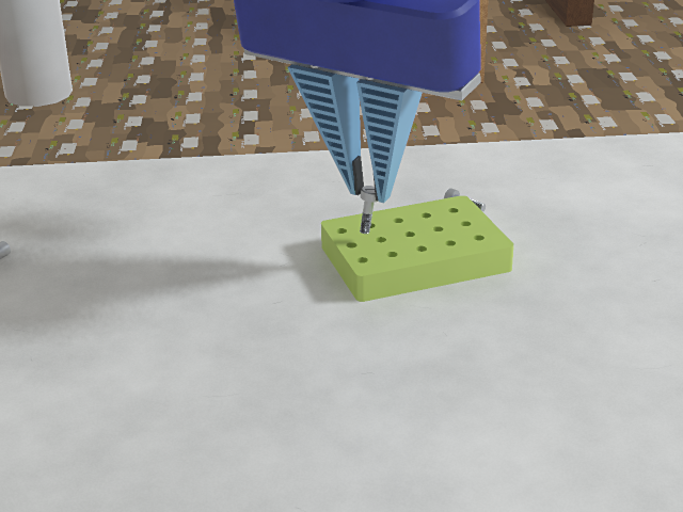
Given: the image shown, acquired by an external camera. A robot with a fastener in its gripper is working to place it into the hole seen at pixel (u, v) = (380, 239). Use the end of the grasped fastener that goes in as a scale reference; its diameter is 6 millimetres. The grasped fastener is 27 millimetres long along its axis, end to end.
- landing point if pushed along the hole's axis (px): (364, 242)
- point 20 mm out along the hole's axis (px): (380, 209)

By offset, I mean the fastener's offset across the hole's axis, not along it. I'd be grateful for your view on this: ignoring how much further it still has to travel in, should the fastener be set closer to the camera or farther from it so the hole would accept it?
farther
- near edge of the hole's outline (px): (380, 242)

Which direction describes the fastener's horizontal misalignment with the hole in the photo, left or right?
Left

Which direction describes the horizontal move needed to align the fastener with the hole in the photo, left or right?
Right
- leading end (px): (364, 232)
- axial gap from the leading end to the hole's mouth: 6.8 mm
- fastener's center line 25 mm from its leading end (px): (370, 193)
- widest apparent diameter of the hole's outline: 11 px
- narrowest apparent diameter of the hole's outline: 5 px
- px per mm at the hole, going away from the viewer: 0.8
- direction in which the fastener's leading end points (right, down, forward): [-0.13, 0.88, 0.46]

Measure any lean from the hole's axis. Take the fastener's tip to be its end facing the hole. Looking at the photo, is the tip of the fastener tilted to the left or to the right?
To the left.

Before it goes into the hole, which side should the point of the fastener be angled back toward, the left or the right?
It should be angled back toward the right.
